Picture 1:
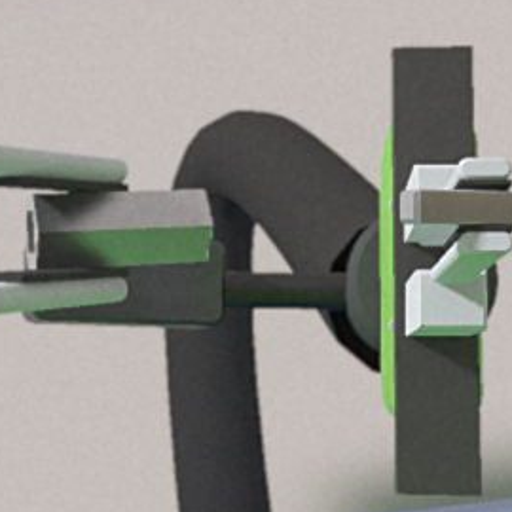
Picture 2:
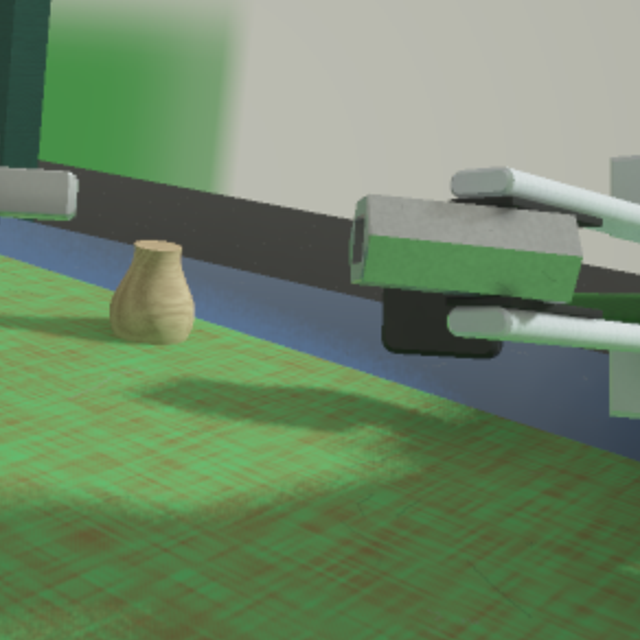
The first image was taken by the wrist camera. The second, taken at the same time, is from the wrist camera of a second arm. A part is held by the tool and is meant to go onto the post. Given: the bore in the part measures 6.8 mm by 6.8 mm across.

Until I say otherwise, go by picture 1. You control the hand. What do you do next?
Swing the part's tail end 2.5° toward the top of the picture, pivoting on its leading end. Shift the part 3.7 mm toward the top of the picture and 1.4 mm nearer to the camera. Then slide it straight on.
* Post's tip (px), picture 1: (406, 206)
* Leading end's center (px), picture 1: (199, 225)
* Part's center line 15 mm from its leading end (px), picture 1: (112, 228)
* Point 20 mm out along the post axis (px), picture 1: (307, 205)
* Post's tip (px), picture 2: (76, 196)
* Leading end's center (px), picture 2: (358, 239)
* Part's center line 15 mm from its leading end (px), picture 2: (467, 250)
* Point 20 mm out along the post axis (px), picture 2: (219, 205)
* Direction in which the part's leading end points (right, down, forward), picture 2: [-0.99, -0.10, 0.00]
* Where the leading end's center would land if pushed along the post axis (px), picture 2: (73, 222)
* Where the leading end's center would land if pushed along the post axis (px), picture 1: (402, 227)

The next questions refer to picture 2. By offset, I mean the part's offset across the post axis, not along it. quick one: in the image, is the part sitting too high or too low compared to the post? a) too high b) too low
b

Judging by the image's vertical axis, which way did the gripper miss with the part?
Down
